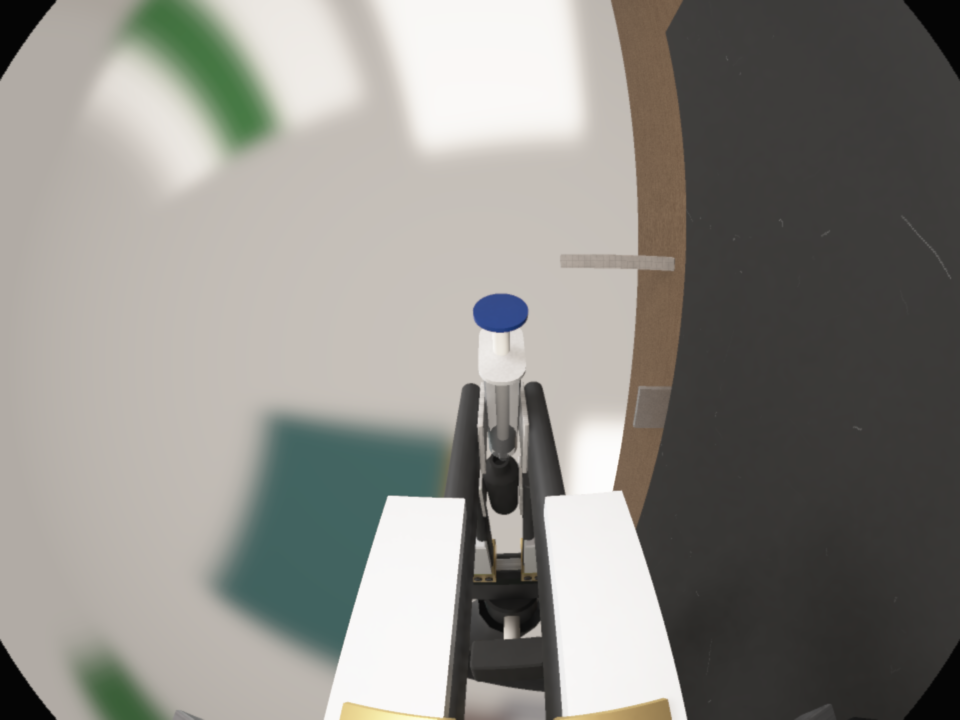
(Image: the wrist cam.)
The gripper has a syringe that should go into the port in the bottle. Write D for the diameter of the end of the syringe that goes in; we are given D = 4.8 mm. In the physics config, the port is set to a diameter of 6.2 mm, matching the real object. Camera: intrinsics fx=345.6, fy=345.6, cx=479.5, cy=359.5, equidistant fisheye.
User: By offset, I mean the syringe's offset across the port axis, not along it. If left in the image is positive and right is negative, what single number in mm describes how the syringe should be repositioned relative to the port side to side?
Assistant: +2 mm
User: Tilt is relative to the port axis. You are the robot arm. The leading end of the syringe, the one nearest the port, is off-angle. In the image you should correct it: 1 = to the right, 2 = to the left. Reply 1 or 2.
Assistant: 1
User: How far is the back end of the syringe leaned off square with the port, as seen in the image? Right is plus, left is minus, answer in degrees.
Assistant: 2°
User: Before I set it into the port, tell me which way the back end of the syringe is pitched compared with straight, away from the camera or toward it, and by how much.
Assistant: Away from the camera by 3°
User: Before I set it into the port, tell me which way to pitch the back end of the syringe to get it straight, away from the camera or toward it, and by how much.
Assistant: Toward the camera by 3°
